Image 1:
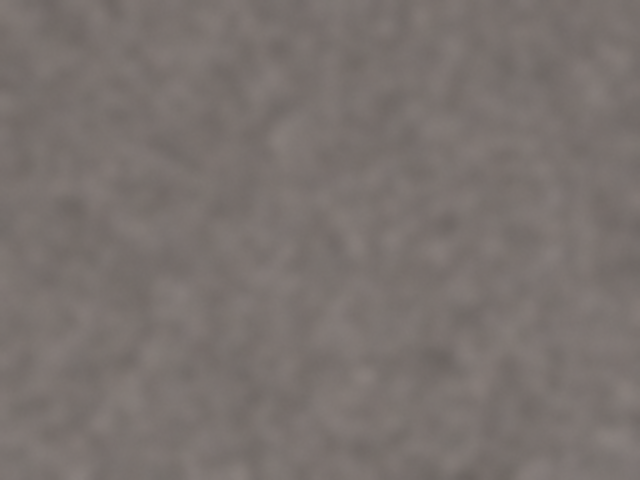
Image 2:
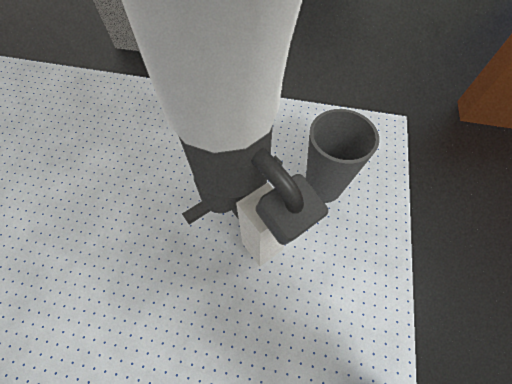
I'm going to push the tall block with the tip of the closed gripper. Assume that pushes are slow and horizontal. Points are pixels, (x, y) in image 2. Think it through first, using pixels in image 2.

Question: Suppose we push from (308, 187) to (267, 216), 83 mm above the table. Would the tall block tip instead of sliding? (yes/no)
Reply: Center of mass: (263, 229)
The push is 83 mm up, and the edge of the base is 17 mm past the center of mass.
Tipping takes table friction over about 0.2, and most tables have more.
Answer: yes
